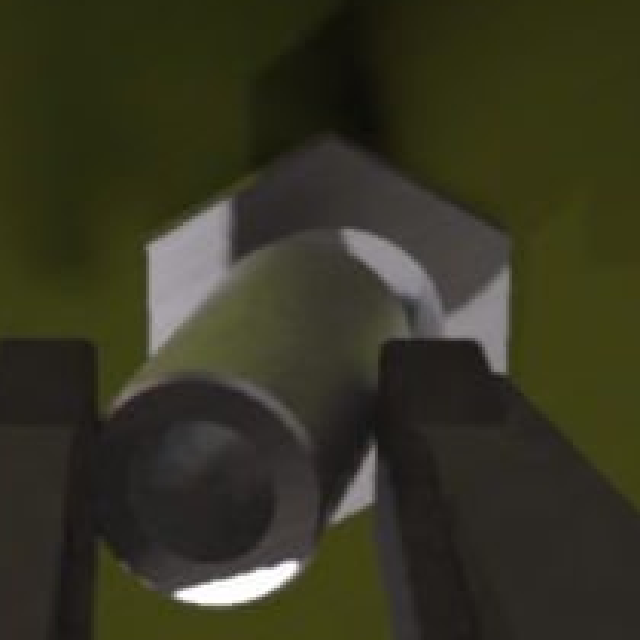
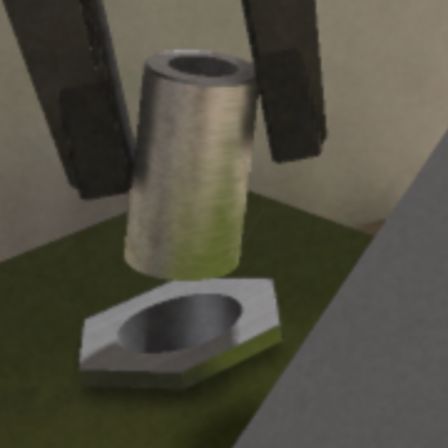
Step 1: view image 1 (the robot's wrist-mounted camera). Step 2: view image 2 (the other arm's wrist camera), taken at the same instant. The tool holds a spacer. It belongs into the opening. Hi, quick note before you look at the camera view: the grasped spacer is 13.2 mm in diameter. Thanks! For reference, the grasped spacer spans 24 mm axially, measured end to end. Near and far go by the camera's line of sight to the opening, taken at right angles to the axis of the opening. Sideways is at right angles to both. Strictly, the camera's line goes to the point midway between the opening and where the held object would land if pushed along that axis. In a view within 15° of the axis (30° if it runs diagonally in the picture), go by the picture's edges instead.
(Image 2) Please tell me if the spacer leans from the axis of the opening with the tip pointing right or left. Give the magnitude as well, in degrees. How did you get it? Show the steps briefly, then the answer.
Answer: Tip at (182, 257)
20 mm back along its center line: (199, 99)
If it were straight, that would be at (148, 101)
The difference has a component of 50.4 px right
At about 8.99 px/mm, that's 50.4 / 8.99 = 5.6 mm
Its back end leans asin(5.6 / 20) = 16° that way, so its tip points left
=> 16° left

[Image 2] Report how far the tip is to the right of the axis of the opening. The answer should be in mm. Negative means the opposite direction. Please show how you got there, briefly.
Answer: Tip at (182, 257), opening at (180, 322)
Gap along the axis ≈ 9.7 mm
Pushed straight in, it lands at (197, 329)
Its miss has a component of 15.9 px right
Scale that way ≈ 8.58 px/mm
Offset = 15.9 / 8.58 = 1.9 mm
=> +1.9

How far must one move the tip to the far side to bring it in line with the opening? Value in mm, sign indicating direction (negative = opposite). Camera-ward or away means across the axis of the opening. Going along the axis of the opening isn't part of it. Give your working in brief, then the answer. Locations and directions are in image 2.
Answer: Image 2: tip at (182, 257), opening at (180, 322)
Image 1: tip at (305, 345), opening at (328, 339)
Let g be the gap along the axis, d the offset away from image 2's camera, and s the offset to the right in image 2
s ≈ 1.9 mm
In image 2 it looks 7.4 mm out along the axis: 0.91 g + 0.42 d = 7.4
In image 1 it looks 0.1 mm out along the axis: 0.35 g + 0.93 d - 0.11 s = 0.1
Solving: g = 9.7 mm, d = -3.3 mm
=> +3.3
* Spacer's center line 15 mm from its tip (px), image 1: (245, 431)
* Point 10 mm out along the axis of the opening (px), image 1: (340, 395)
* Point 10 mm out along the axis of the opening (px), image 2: (163, 248)
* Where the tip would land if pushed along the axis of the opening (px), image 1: (296, 293)

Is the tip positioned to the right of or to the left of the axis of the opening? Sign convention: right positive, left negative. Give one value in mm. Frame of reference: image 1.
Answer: -1.5

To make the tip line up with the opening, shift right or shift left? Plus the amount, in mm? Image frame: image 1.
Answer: 1.5 mm right
